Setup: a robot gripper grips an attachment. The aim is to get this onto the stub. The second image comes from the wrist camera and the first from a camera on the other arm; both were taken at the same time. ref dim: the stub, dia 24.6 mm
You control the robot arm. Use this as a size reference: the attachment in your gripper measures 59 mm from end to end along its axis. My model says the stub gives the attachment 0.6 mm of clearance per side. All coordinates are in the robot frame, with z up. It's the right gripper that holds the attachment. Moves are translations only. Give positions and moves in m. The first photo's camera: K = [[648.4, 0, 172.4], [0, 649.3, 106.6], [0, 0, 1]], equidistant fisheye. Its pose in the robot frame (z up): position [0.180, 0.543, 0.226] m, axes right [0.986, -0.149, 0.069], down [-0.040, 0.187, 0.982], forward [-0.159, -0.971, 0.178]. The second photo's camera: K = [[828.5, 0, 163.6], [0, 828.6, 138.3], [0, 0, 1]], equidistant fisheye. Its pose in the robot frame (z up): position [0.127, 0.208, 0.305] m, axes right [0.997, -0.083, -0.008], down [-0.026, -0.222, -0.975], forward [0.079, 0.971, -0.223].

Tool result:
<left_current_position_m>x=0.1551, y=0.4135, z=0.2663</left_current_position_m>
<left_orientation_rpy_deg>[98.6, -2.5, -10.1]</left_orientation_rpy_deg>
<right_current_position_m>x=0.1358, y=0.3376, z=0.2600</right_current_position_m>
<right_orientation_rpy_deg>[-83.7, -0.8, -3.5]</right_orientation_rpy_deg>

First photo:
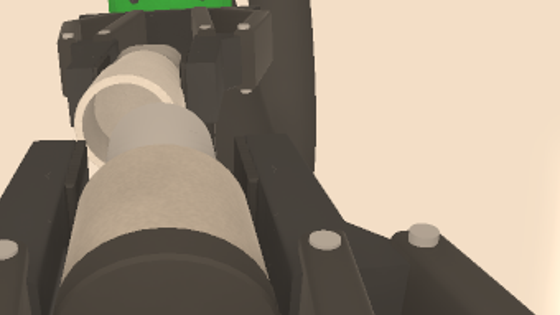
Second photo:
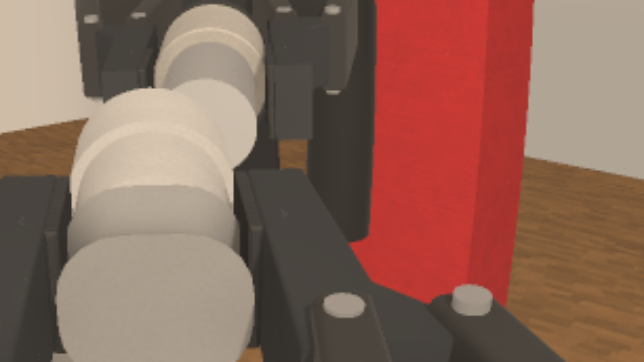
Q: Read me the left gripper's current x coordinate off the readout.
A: 0.1551

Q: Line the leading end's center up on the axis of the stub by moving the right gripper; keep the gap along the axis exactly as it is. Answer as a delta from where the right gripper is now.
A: x=0.0096, y=-0.0009, z=-0.0049

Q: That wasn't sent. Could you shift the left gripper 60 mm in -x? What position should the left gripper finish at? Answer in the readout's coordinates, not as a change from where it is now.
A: x=0.0951, y=0.4135, z=0.2663
